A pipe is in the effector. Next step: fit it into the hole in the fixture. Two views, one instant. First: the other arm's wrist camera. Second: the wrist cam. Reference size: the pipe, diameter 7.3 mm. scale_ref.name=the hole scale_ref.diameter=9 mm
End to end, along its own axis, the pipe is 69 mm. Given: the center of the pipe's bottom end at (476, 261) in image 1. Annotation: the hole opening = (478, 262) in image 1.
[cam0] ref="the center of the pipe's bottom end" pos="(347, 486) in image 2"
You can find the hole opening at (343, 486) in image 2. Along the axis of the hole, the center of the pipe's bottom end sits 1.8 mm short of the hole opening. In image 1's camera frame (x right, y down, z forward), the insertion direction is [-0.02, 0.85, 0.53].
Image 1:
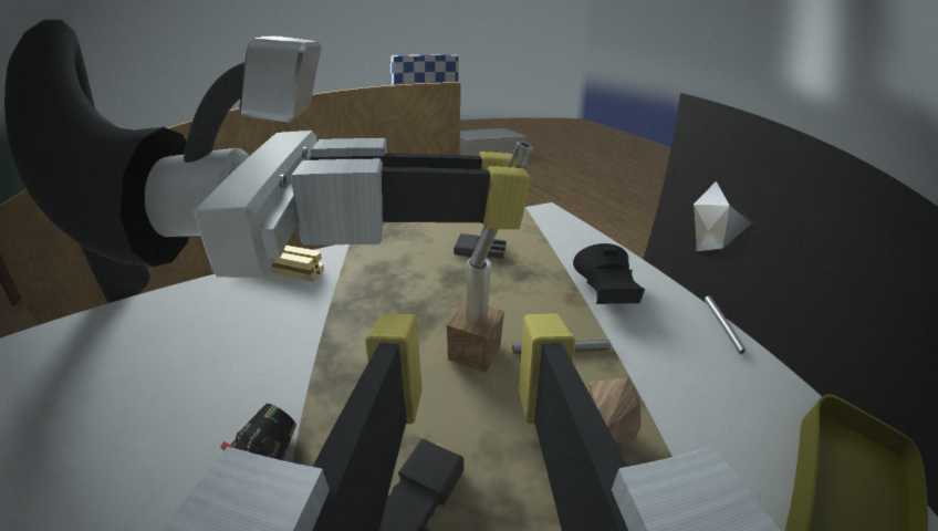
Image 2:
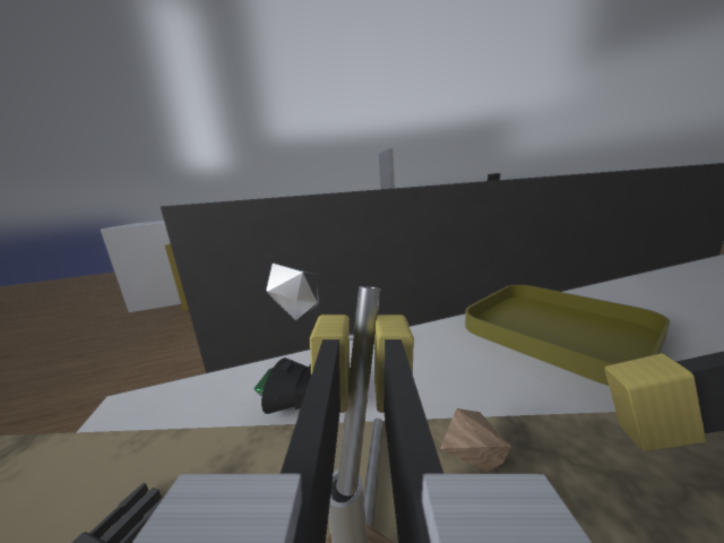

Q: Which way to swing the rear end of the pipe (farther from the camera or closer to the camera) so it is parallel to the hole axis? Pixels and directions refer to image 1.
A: Farther
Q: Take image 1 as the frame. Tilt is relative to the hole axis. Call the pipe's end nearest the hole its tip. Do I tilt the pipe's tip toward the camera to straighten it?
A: Yes.
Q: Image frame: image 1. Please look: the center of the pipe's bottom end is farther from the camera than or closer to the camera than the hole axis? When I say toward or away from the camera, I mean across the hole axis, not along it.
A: Closer
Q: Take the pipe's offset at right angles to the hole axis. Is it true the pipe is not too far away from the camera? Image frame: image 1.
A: Yes
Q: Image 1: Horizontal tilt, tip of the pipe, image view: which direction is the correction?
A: Right
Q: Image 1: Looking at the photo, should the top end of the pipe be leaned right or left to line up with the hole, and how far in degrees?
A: Left, 16°
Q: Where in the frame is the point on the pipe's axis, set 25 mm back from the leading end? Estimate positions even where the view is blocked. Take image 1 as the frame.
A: (492, 225)
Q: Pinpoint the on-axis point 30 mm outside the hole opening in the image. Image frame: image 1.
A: (480, 212)
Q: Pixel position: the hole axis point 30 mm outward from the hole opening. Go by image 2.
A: (334, 417)
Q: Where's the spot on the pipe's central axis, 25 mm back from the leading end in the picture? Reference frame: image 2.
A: (355, 416)
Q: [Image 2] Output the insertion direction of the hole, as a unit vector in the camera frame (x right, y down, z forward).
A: [0.08, 0.96, 0.28]
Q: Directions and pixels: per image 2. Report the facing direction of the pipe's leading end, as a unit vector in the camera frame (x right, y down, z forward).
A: [-0.11, 0.99, 0.03]
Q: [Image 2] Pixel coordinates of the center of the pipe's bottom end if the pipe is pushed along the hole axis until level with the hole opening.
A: (347, 490)
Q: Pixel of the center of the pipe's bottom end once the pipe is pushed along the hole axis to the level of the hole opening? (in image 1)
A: (476, 264)
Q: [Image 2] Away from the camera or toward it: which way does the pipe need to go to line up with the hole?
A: away
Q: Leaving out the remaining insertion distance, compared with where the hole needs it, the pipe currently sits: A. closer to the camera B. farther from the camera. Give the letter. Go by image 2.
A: A
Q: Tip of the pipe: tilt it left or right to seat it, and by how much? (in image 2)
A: Right by 13°
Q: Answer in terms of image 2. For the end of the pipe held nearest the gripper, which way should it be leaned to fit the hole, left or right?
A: left
